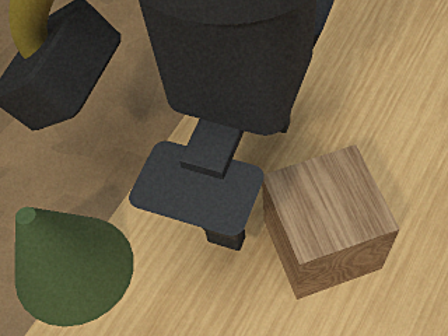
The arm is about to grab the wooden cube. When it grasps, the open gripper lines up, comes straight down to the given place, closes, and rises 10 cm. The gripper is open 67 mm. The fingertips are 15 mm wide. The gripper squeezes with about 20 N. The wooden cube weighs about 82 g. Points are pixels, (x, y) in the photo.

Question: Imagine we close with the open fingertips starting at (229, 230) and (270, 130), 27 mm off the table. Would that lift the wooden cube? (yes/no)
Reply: no
